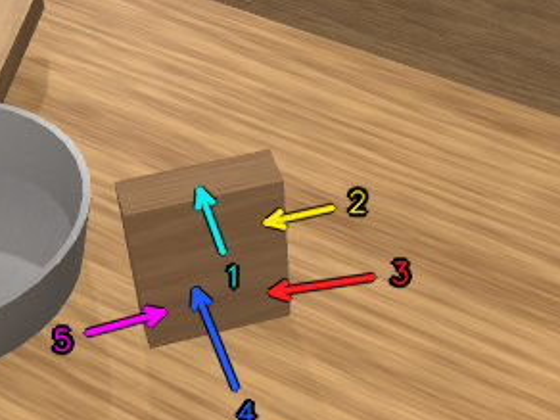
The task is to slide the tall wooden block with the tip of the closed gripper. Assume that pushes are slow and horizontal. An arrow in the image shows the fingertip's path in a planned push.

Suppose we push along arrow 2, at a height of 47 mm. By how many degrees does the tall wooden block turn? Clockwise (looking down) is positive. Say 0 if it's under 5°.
0
